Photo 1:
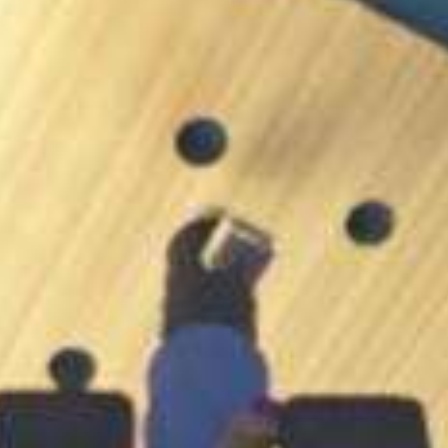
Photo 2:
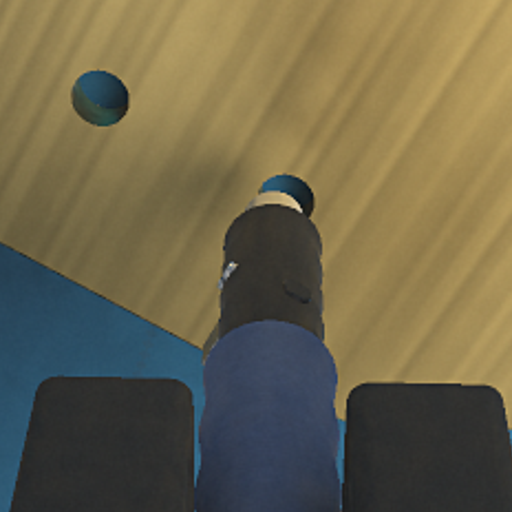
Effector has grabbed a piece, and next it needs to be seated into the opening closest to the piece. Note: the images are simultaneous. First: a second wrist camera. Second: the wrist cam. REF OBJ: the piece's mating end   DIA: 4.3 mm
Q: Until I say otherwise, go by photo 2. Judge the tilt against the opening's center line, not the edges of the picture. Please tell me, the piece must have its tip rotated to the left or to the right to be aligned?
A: To the right.
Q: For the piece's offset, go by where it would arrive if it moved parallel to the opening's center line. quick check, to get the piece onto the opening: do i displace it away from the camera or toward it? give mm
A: away from the camera, 3.1 mm
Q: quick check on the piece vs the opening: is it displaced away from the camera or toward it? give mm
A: toward the camera, 3.1 mm
